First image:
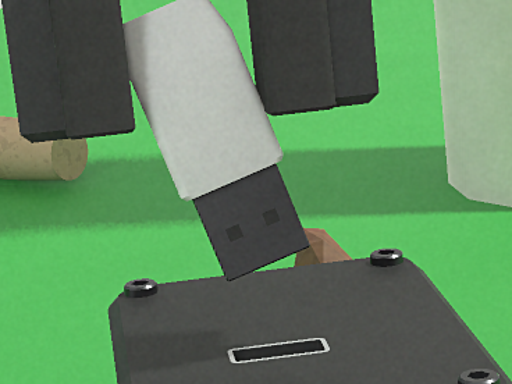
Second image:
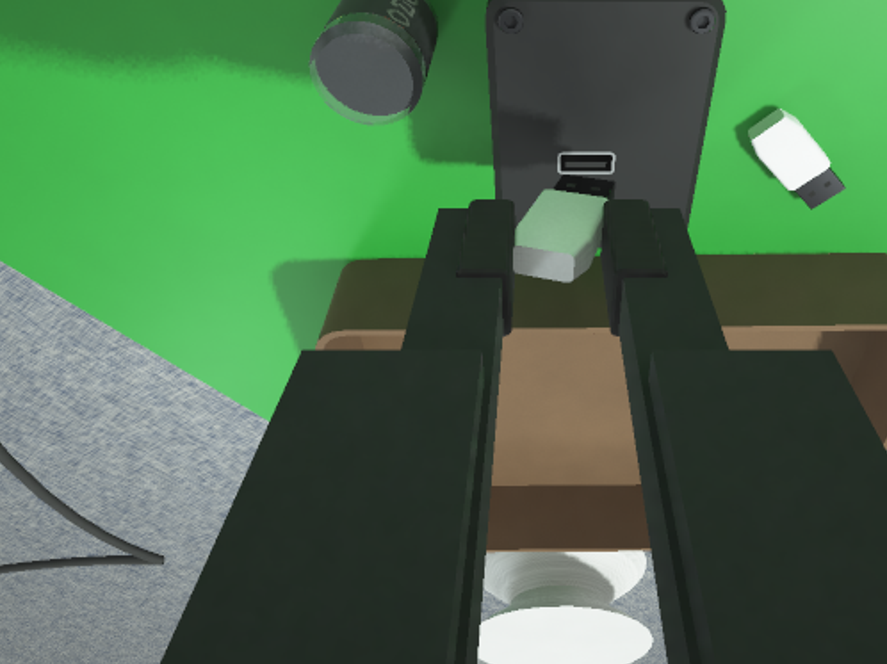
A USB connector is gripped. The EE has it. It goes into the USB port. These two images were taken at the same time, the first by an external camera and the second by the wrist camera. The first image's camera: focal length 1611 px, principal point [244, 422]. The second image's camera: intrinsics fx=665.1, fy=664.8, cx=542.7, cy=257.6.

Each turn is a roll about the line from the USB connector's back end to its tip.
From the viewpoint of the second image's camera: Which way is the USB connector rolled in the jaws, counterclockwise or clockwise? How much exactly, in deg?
Clockwise, 2°
